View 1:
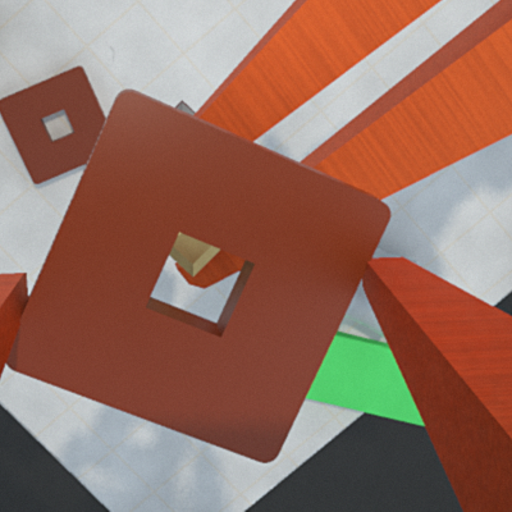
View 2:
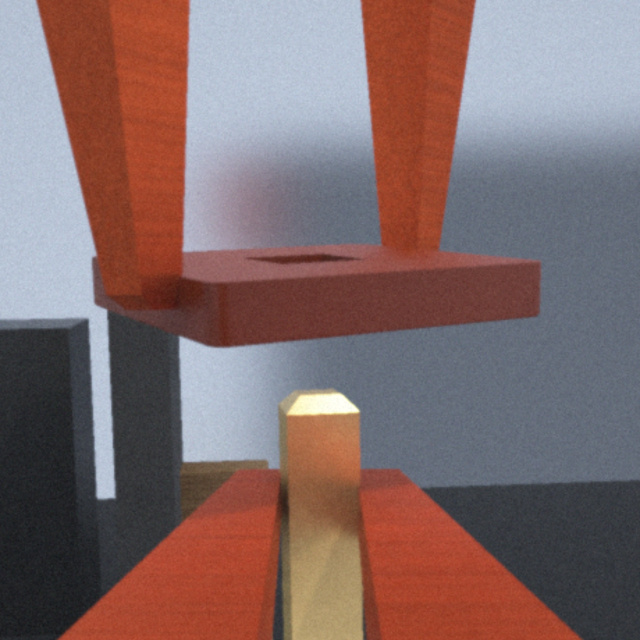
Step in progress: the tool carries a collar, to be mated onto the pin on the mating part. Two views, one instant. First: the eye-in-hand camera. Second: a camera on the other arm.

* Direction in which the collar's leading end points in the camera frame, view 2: [0.01, 0.98, 0.18]
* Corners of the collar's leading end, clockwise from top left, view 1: (121, 83), (383, 198), (265, 447), (5, 349)
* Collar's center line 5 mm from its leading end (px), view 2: (303, 271)
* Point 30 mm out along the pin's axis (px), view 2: (312, 156)
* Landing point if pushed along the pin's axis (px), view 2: (305, 391)
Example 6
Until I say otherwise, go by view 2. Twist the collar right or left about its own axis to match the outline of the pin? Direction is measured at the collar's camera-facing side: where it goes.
Left
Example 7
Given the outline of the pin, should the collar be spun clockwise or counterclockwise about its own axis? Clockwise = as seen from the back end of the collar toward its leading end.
Clockwise
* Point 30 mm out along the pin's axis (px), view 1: (198, 309)
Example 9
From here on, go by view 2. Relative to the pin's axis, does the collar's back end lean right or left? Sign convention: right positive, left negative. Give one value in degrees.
0.3
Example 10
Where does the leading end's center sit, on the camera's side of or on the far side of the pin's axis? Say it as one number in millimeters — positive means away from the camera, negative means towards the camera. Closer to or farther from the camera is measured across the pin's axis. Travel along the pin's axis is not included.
0.7
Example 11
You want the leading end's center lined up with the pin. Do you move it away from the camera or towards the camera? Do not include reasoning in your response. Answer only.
Towards
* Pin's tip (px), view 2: (317, 392)
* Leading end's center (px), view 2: (304, 310)
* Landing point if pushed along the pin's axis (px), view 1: (194, 252)
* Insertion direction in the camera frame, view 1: [-0.07, -0.20, 0.98]
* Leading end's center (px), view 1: (196, 273)
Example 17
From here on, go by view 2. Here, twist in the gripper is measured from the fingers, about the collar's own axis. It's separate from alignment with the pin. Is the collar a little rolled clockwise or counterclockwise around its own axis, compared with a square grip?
Clockwise
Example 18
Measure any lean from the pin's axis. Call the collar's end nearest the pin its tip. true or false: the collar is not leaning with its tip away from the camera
false
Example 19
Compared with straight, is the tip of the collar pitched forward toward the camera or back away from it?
The tip is pitched back away from the camera.
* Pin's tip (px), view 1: (192, 242)
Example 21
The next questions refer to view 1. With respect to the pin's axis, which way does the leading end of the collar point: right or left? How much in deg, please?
3.3° left
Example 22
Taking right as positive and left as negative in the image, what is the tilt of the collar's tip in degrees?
-3.3°
